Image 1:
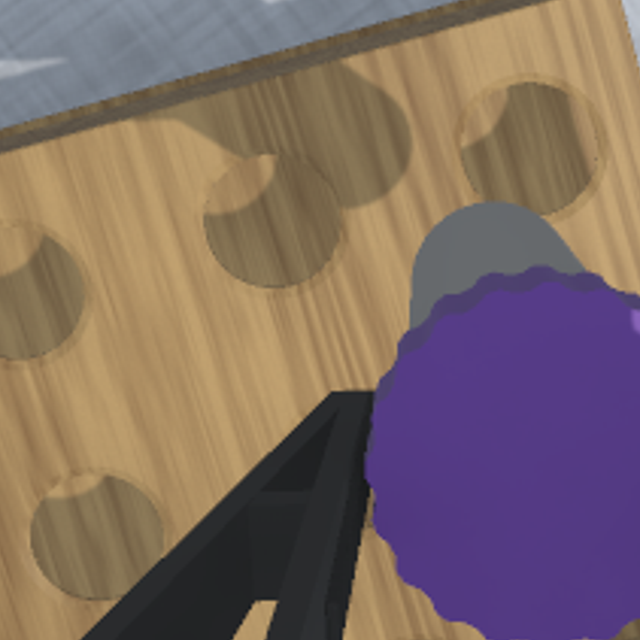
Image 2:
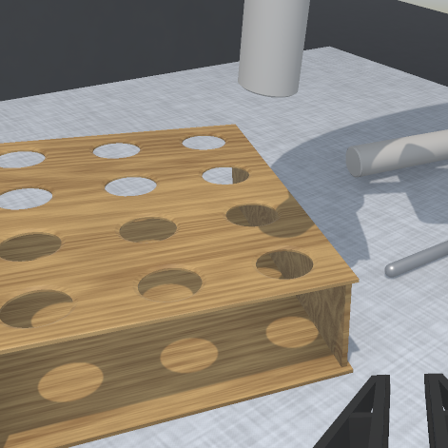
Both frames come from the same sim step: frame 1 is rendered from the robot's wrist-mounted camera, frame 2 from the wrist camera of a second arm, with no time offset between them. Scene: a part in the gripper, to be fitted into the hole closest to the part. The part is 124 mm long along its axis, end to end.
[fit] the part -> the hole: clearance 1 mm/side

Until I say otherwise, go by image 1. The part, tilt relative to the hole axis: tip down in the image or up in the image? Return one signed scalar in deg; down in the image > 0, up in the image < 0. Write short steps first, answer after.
Tip at (492, 282)
50 mm back along its center line: (508, 332)
If it were straight, that would be at (496, 379)
The difference has a component of 45.8 px up in the image
At about 7.76 px/mm, that's 45.8 / 7.76 = 5.9 mm
Its tail end leans asin(5.9 / 50) = 7° that way, so its tip points down in the image
Answer: 7

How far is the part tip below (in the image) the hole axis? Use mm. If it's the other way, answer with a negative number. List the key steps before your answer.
Tip at (492, 282), hole at (529, 151)
Gap along the axis ≈ 81.2 mm
Pushed straight in, it lands at (489, 182)
Its miss has a component of 30.9 px down in the image
Scale that way ≈ 5.0 px/mm
Offset = 30.9 / 5.0 = 6.2 mm
Answer: 6.2

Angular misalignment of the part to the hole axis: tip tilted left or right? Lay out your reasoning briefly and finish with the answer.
Tip at (492, 282)
50 mm back along its center line: (508, 332)
If it were straight, that would be at (496, 379)
The difference has a component of 12.6 px right
At about 8.01 px/mm, that's 12.6 / 8.01 = 1.6 mm
Its tail end leans asin(1.6 / 50) = 2° that way, so its tip points left
Answer: Left
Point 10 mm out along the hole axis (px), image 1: (531, 159)
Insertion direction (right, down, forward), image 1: [-0.04, -0.15, 0.99]
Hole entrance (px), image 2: (284, 261)
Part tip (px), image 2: (268, 87)
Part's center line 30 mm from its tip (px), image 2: (275, 14)
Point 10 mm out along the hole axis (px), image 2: (284, 243)
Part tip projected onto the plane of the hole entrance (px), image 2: (270, 253)
